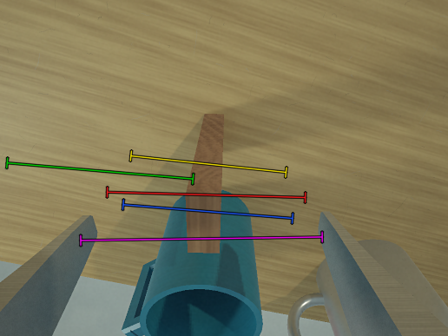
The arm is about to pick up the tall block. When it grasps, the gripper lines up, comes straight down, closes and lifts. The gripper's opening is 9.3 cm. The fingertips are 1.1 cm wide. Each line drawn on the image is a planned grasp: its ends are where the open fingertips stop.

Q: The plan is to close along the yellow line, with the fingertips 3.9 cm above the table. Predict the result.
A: It's held firmly, and lifts cleanly.
